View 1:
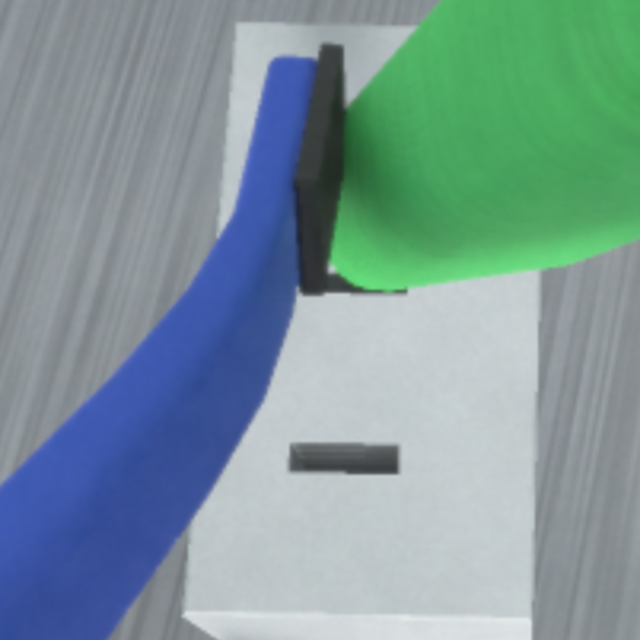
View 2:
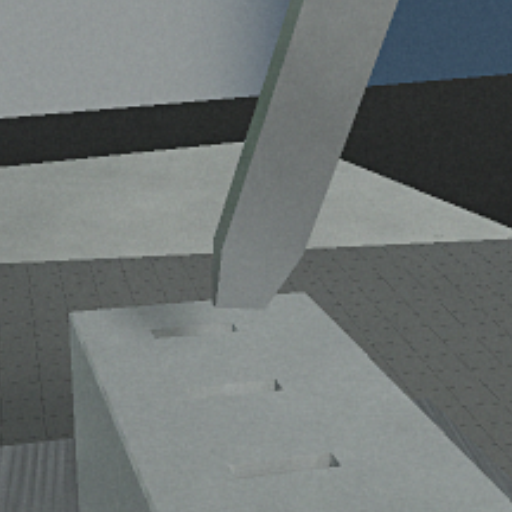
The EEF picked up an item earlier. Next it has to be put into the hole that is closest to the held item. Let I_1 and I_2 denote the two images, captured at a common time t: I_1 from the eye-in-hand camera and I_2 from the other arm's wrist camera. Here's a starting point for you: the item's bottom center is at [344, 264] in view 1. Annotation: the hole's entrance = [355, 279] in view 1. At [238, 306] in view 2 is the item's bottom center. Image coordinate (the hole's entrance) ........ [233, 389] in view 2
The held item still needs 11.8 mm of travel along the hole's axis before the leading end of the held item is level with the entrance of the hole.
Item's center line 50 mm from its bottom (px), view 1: [433, 207]
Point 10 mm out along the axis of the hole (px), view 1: [348, 255]
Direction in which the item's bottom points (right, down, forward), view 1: [-0.26, 0.23, 0.94]
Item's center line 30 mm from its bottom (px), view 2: [323, 61]
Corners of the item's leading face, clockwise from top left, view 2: [211, 302], [260, 304], [264, 309], [215, 307]
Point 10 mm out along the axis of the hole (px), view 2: [235, 315]
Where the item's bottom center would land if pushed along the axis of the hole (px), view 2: [236, 394]
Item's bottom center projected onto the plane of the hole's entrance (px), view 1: [353, 292]

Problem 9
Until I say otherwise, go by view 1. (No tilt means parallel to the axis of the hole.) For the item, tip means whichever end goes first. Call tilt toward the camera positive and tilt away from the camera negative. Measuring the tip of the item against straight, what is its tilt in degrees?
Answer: -14°

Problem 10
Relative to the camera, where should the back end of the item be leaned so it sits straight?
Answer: Away from the camera

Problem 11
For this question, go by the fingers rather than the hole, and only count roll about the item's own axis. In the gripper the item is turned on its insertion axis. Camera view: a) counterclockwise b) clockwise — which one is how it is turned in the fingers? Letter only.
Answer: a

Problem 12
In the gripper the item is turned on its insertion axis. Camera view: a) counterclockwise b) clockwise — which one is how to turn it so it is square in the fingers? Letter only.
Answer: b

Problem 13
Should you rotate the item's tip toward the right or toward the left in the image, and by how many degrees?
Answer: Toward the right, 10°

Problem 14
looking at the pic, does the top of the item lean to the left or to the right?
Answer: right

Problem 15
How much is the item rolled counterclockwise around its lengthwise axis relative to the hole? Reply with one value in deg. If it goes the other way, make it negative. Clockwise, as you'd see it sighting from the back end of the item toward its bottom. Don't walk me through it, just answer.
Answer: 12

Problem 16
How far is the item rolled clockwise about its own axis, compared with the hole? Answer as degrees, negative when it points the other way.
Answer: -12

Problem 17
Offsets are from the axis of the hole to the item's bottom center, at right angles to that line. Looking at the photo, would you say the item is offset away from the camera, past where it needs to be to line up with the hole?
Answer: No

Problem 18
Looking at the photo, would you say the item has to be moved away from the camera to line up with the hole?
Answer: Yes

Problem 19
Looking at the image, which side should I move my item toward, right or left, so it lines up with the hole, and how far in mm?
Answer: Right, 0.6 mm

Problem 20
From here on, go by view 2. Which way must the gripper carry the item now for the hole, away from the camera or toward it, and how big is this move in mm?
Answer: Away from the camera, 1.5 mm.

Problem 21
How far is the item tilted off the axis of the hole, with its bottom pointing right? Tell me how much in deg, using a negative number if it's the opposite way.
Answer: -16

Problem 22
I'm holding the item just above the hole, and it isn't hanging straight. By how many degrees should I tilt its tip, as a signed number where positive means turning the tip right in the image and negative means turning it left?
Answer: 16°
